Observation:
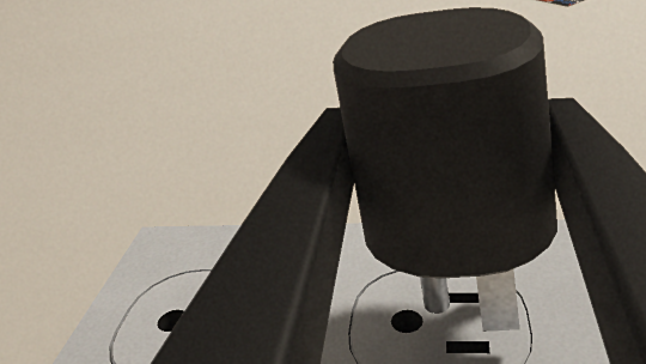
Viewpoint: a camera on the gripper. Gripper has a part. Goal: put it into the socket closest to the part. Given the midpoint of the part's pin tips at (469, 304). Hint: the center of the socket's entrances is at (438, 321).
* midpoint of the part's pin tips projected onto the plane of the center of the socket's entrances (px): (470, 322)
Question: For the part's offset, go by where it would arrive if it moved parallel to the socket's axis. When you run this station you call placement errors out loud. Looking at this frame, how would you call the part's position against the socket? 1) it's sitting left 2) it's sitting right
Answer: 2
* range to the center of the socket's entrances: 14.0 cm
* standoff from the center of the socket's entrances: 4.1 mm
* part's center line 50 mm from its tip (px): (436, 52)
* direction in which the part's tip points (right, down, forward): [0.17, 0.93, 0.33]
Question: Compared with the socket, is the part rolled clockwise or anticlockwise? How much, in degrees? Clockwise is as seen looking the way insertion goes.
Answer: 0 deg
